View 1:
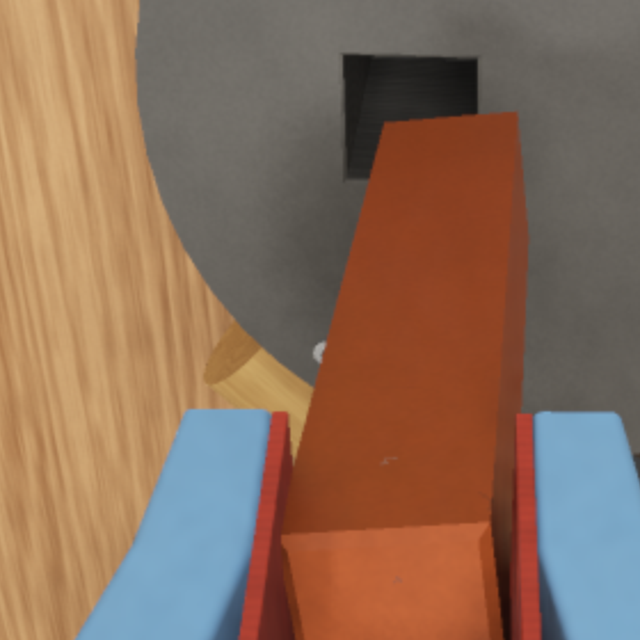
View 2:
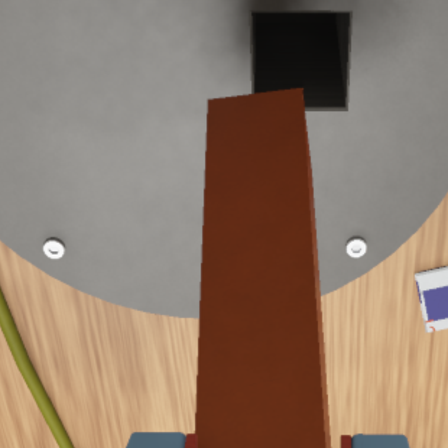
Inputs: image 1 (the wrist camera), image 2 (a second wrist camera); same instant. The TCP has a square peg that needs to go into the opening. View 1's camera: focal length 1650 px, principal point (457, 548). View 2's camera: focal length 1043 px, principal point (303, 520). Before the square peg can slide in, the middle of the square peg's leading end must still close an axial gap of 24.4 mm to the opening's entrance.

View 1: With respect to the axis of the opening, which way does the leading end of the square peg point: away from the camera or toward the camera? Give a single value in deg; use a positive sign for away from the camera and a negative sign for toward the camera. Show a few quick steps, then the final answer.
If it were straight, the square peg would be seen about 27° from end-on
It's seen about 21° from end-on
Its rear end leans 27 - 21 = 6° toward the camera, so its leading end points away from the camera
So: 6
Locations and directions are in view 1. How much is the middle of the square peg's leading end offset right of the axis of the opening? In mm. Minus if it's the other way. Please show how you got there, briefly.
Leading end at (458, 178), opening at (410, 121)
Gap along the axis ≈ 24.4 mm
Pushed straight in, it lands at (465, 102)
Its miss has a component of 51.9 px right
Scale that way ≈ 6.8 px/mm
Offset = 51.9 / 6.8 = 7.6 mm
So: 7.6
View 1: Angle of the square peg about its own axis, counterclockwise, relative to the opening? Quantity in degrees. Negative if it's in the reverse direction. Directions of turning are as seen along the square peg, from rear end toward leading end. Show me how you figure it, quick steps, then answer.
Across its leading end, its midline runs from (401, 182) to (515, 173)
Matched to the opening, that would run from (400, 176) to (516, 180)
So it's rolled about 7° counterclockwise
So: 7
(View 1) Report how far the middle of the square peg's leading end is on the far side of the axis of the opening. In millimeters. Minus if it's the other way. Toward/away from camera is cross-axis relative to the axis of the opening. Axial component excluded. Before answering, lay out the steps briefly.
View 1: leading end at (458, 178), opening at (410, 121)
View 2: leading end at (261, 133), opening at (300, 62)
Let g be the gap along the axis, d the offset away from view 1's camera, and s the offset to the right in view 1
s ≈ 7.6 mm
In view 1 it looks 6.3 mm out along the axis: 0.42 g + 0.91 d - 0.03 s = 6.3
In view 2 it looks 12.0 mm out along the axis: 0.39 g - 0.91 d - 0.16 s = 12.0
Solving: g = 24.4 mm, d = -4.1 mm
So: -4.1
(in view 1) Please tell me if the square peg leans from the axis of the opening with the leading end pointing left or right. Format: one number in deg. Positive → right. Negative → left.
1
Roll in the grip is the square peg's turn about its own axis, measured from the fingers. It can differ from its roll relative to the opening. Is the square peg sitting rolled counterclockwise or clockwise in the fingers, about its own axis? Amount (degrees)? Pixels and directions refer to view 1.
counterclockwise, 6 degrees
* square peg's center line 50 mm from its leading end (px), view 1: (434, 344)
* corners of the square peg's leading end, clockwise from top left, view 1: (393, 127), (510, 116), (520, 227), (408, 236)
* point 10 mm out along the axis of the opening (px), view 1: (406, 151)
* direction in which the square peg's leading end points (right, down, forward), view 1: [0.05, -0.55, 0.83]
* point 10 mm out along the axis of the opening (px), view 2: (301, 83)
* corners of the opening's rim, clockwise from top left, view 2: (251, 12), (350, 12), (346, 108), (254, 108)
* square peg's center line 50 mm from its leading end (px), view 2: (264, 305)
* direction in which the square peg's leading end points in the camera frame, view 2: [-0.04, -0.79, 0.61]
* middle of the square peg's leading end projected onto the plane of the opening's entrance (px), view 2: (261, 78)
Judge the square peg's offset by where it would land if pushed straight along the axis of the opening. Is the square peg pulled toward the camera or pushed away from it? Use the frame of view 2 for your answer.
pushed
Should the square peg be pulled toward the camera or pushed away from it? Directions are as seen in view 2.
pulled
